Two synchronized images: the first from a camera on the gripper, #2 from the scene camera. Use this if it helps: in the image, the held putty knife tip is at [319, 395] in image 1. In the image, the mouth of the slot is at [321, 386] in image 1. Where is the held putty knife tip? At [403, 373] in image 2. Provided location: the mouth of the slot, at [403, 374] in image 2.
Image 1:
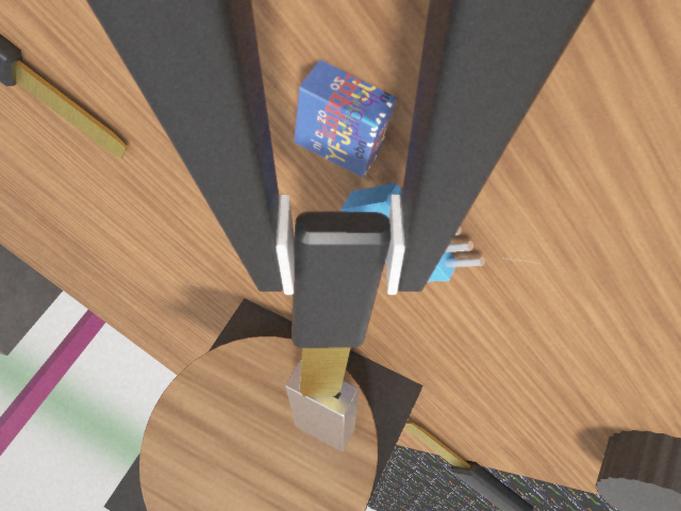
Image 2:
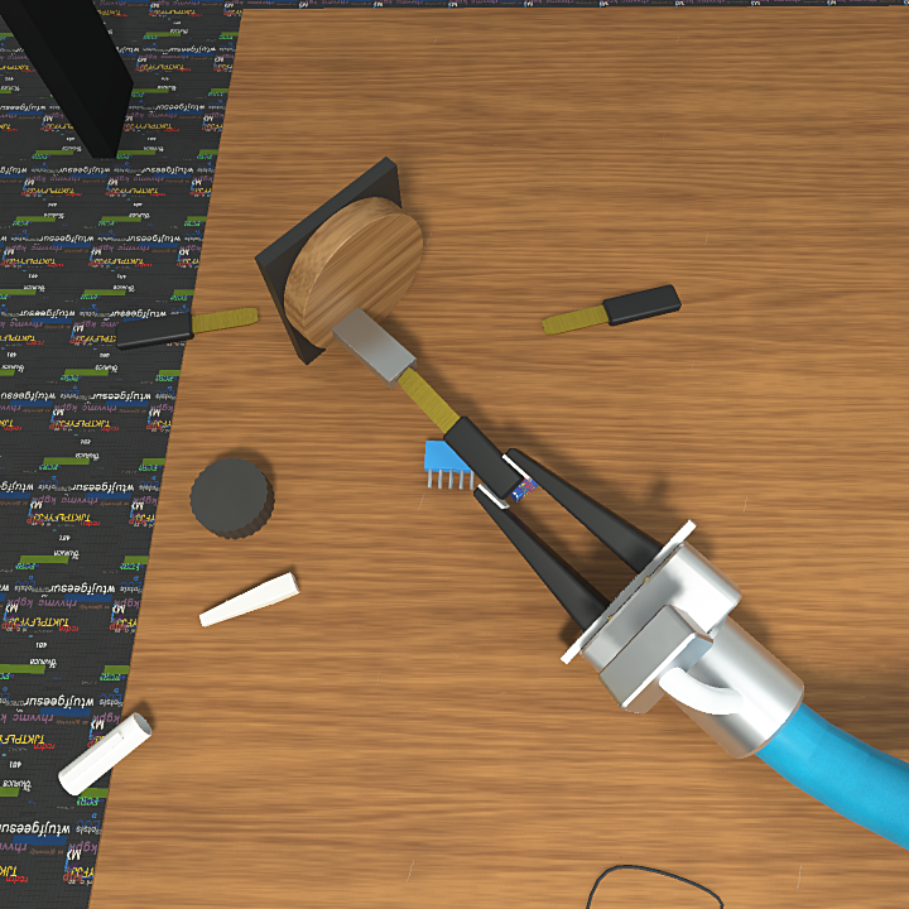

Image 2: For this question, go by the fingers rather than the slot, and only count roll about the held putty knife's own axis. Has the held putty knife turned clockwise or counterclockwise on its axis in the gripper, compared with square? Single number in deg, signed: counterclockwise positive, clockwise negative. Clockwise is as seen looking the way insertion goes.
3
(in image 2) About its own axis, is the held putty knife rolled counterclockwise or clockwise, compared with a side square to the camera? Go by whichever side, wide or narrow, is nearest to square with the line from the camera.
Counterclockwise
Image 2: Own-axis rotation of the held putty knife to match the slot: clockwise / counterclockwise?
Clockwise
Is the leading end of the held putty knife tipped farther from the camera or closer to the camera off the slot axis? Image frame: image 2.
Closer
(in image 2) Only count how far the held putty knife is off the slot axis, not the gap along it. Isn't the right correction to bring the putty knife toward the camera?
No
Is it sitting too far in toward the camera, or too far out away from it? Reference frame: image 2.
Too far in toward the camera
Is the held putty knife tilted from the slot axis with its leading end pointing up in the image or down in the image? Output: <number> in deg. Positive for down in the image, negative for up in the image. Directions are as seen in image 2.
-4
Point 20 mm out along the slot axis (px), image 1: [320, 370]
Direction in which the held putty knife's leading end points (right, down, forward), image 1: [-0.08, 0.55, 0.83]
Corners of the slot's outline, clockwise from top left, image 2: [394, 380], [411, 365], [412, 367], [395, 382]
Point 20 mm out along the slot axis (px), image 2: [422, 391]
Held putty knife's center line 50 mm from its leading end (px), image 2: [449, 422]
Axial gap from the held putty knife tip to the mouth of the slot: 1.6 mm
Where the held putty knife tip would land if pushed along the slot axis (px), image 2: [402, 372]
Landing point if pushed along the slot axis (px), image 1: [319, 396]
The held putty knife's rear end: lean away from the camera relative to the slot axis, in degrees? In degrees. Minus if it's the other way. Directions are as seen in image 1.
2
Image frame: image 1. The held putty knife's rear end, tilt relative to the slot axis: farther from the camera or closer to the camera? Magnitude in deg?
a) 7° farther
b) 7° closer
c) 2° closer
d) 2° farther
d
